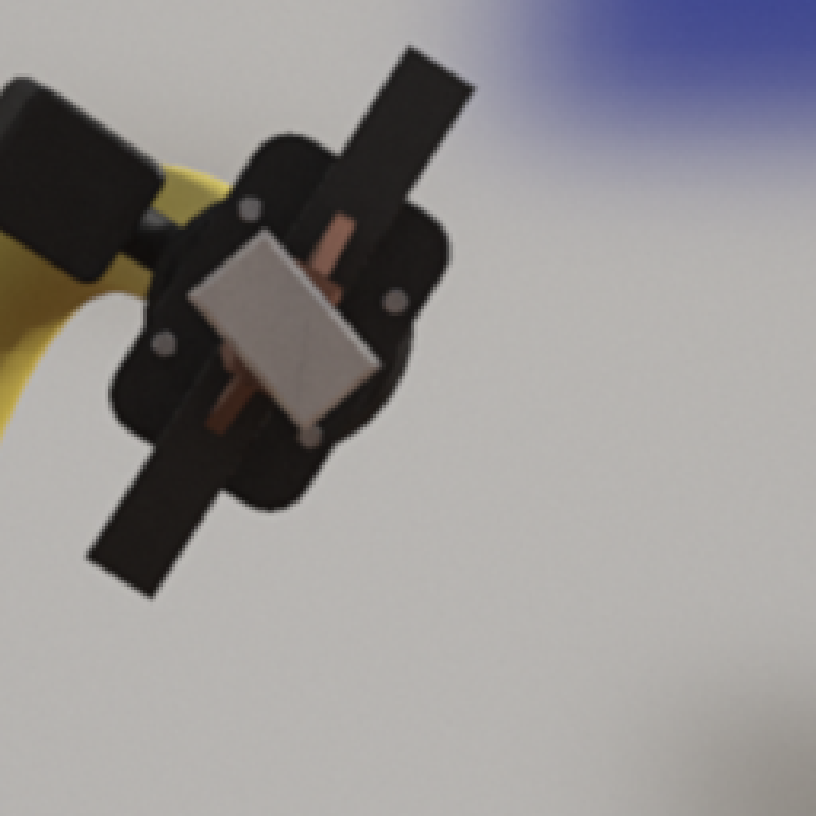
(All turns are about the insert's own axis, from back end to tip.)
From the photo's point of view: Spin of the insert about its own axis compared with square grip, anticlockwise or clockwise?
Clockwise
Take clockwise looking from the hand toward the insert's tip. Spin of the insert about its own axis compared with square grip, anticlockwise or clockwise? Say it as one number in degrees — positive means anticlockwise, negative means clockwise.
17
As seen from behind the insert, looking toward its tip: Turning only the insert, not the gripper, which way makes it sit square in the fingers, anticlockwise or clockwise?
Clockwise
